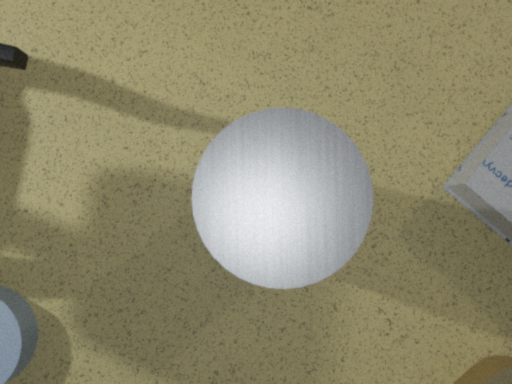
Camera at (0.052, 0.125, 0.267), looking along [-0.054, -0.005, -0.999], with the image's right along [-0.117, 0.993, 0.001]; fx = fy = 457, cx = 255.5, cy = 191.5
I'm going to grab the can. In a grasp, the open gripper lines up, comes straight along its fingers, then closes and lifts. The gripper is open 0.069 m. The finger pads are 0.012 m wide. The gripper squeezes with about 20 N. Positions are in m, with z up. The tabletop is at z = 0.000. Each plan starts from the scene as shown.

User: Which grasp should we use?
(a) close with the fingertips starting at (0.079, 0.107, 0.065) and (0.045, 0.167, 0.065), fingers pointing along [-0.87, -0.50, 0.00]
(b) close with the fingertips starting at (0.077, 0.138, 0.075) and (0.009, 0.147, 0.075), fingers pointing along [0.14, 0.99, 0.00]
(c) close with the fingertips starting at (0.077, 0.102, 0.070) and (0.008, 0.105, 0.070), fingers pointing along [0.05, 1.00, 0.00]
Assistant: (b)

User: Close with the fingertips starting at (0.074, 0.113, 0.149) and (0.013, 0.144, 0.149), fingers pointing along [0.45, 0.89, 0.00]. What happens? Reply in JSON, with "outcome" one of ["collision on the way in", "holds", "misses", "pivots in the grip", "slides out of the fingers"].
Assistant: {"outcome": "misses"}

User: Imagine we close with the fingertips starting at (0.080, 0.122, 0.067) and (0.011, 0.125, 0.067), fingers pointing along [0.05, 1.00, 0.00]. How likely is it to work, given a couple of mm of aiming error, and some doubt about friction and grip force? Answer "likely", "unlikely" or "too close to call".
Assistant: too close to call

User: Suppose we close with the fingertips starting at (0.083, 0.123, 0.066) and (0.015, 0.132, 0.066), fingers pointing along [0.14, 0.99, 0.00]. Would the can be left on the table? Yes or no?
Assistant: No

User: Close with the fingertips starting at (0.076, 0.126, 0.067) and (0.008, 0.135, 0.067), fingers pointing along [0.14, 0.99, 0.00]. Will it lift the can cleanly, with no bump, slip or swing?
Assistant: Yes

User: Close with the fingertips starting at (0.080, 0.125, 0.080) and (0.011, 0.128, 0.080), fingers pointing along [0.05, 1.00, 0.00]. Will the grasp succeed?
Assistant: Yes

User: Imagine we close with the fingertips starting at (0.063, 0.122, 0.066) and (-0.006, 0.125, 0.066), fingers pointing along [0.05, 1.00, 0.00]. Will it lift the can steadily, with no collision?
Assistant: No
